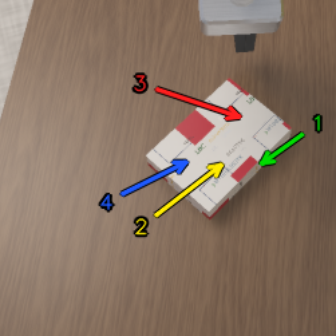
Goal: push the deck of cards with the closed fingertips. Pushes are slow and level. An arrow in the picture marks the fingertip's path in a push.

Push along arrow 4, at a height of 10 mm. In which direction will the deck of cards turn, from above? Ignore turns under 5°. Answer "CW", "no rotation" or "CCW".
no rotation
